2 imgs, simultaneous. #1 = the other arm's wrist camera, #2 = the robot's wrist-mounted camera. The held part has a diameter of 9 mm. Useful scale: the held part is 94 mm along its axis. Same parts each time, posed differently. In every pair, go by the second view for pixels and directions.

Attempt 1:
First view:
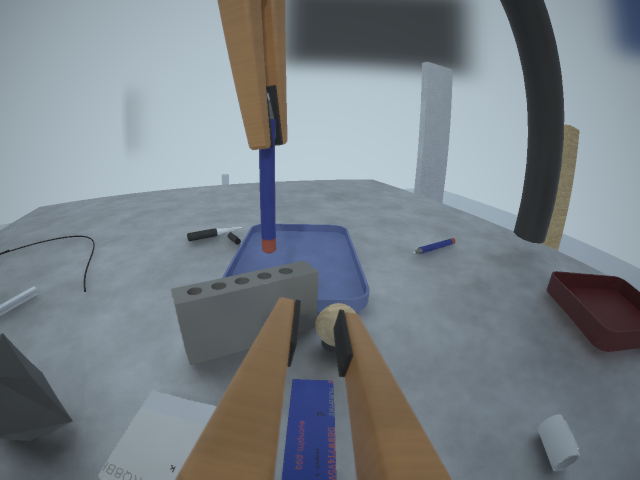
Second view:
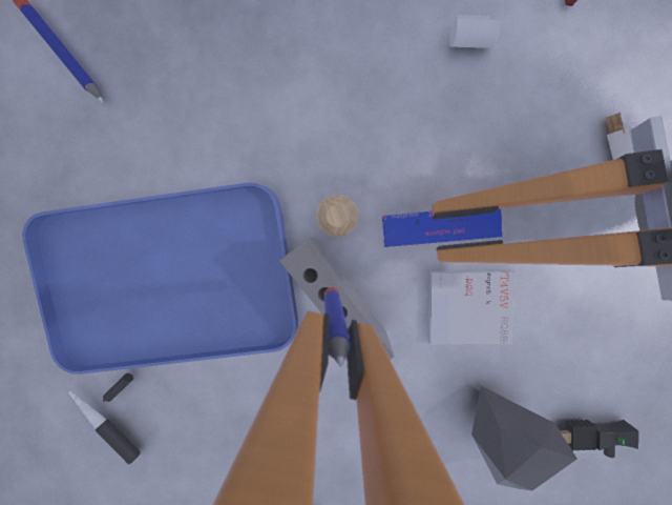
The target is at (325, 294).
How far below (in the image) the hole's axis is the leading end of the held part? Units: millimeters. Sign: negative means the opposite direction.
-5.3
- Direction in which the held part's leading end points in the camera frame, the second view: [-0.04, -0.10, 0.99]

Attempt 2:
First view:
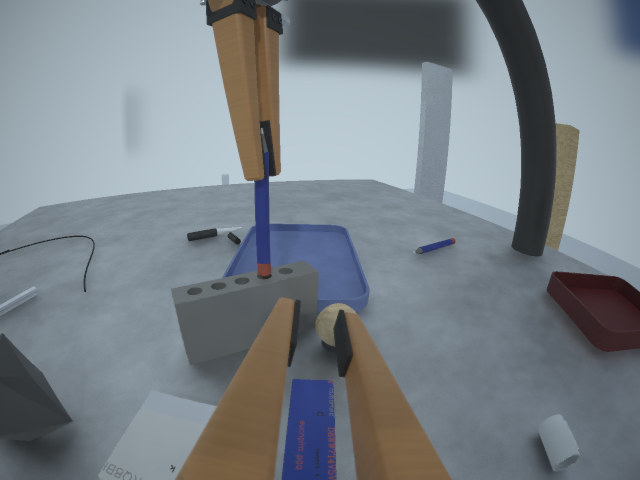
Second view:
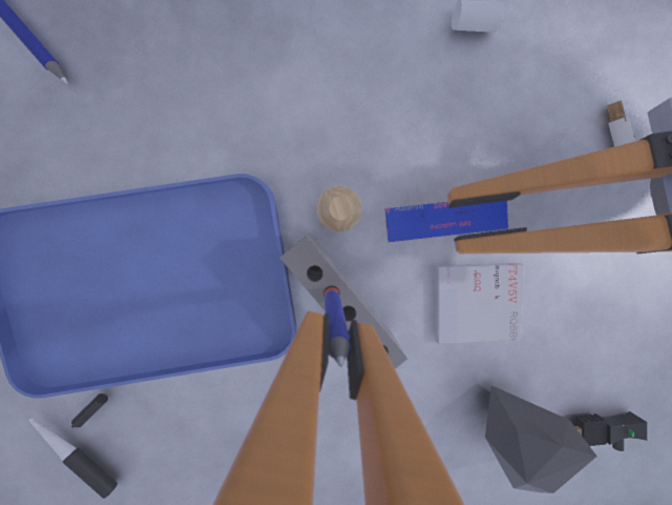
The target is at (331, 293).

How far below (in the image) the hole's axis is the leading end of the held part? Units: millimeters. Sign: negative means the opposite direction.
0.0
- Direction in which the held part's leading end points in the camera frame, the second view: [-0.04, -0.10, 0.99]

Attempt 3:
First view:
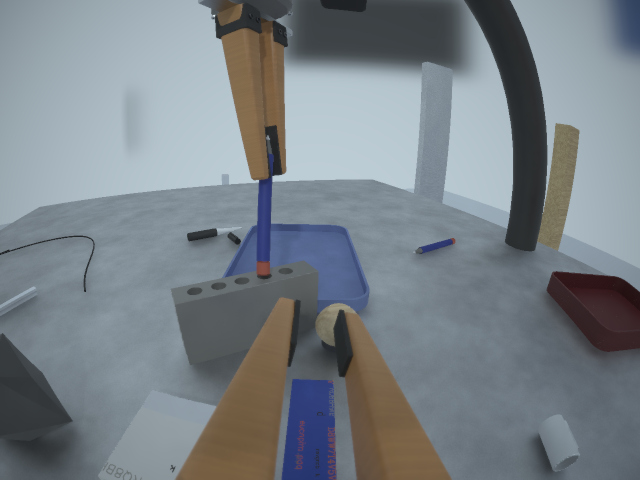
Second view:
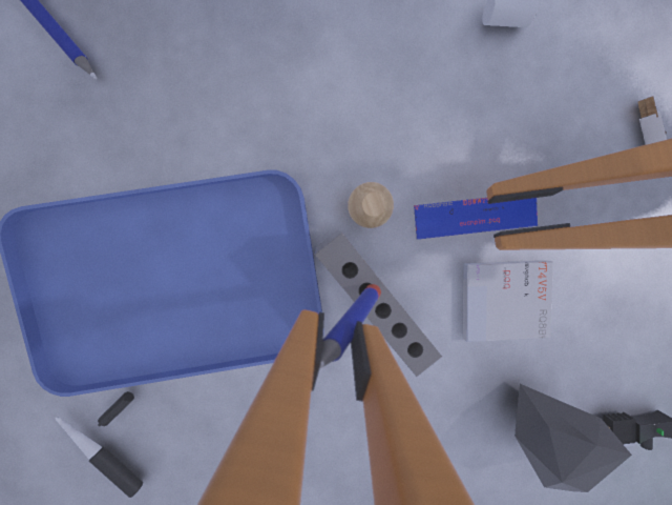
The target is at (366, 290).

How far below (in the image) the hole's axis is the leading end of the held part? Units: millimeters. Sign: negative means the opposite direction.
-0.3
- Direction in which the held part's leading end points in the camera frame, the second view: [0.30, -0.15, 0.94]
